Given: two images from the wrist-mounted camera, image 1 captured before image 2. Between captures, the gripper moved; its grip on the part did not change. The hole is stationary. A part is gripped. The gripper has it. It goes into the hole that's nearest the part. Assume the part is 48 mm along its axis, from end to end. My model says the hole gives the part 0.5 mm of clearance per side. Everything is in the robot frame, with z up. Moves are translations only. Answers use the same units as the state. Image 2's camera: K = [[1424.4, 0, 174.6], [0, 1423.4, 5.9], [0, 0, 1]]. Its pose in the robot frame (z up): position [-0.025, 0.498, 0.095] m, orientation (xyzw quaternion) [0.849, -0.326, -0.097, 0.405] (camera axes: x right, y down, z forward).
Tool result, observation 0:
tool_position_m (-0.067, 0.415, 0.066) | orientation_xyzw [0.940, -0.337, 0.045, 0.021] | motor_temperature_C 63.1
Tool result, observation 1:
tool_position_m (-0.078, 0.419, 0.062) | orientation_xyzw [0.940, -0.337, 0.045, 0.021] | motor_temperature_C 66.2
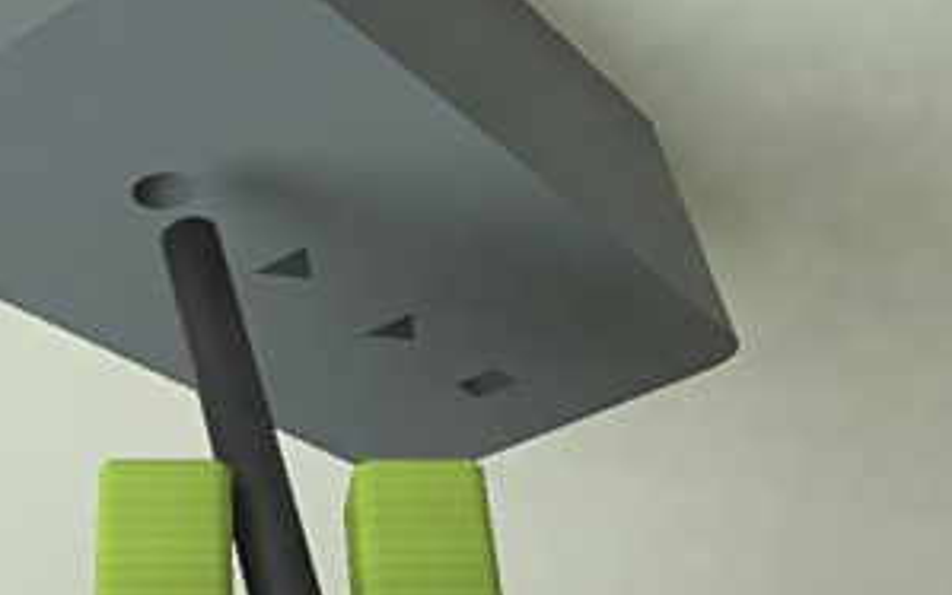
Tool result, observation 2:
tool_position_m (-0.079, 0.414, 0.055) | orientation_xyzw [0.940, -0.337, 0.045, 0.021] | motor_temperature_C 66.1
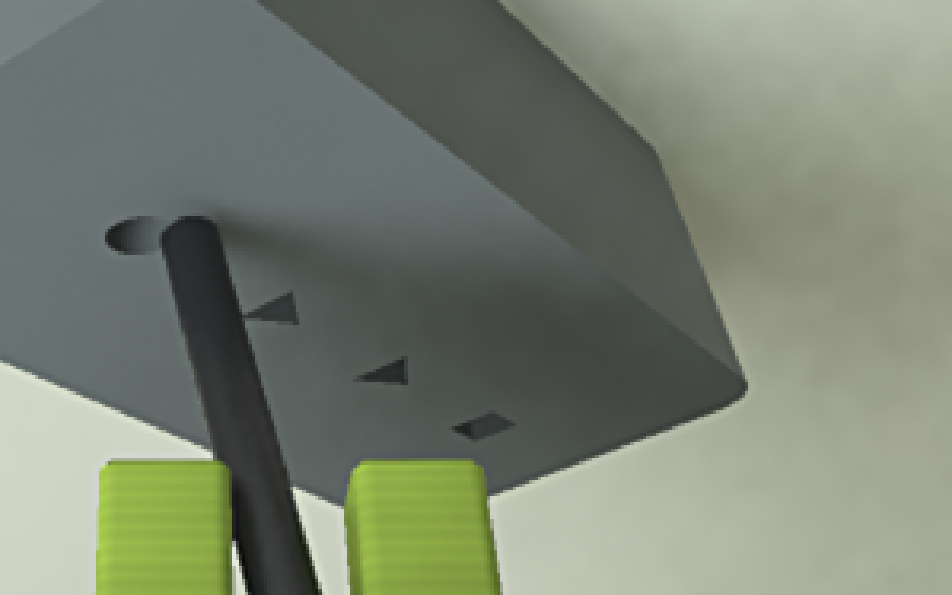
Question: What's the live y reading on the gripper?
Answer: 0.414

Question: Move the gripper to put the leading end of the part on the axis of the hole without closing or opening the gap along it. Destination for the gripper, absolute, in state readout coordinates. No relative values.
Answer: (-0.083, 0.416, 0.055)

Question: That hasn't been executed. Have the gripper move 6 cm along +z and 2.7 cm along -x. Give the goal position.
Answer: (-0.106, 0.414, 0.115)

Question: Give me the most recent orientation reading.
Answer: [0.940, -0.337, 0.045, 0.021]
